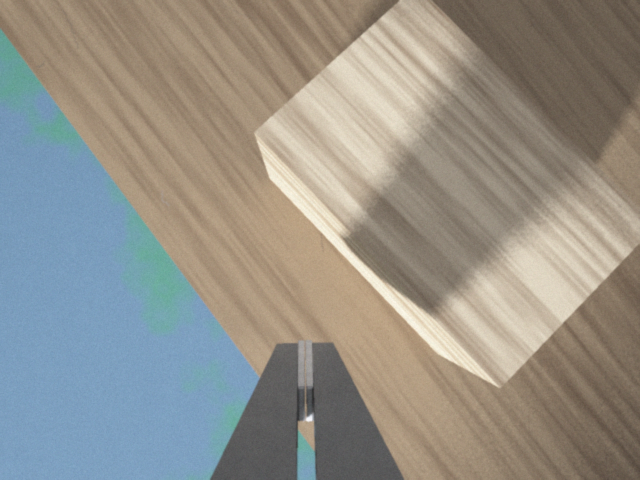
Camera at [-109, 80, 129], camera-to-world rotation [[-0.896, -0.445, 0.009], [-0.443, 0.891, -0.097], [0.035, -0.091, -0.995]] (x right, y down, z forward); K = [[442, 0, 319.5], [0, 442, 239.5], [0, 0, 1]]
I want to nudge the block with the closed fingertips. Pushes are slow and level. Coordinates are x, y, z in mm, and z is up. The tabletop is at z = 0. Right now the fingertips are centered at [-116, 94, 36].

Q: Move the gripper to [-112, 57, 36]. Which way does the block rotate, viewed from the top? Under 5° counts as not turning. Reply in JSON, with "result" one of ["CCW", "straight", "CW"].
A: {"result": "CW"}

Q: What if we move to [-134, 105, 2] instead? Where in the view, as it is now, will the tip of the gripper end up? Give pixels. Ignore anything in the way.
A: [344, 398]

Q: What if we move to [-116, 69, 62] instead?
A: [380, 230]
